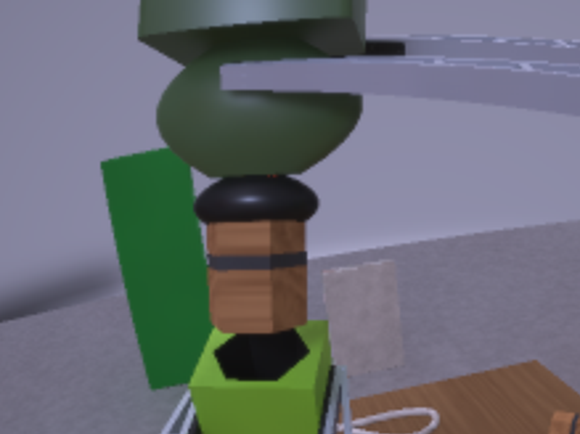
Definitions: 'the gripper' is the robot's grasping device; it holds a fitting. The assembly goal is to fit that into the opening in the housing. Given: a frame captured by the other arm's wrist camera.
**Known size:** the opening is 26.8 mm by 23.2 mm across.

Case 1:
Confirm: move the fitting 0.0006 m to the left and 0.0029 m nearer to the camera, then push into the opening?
No. That move goes the wrong way. Swing the fitting's back end 8 degrees to the left and 24 degrees nearer to the camera, pivoting on its tip. Move the fitting 0.0006 m to the left and 0.0029 m further from the camera. Then slide it straight in.
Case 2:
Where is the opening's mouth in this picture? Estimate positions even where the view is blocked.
(260, 351)
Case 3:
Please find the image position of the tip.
(258, 325)
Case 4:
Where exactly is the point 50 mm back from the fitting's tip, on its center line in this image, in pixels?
(255, 121)
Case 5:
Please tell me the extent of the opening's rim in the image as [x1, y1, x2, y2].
[214, 325, 308, 380]
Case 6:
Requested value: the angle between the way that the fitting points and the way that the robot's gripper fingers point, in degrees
91 degrees
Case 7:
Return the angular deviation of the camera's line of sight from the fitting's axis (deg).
80 degrees
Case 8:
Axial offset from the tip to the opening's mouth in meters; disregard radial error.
0.0103 m
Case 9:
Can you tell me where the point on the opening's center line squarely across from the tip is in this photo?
(254, 319)
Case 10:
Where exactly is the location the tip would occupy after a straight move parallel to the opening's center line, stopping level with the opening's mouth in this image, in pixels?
(264, 357)
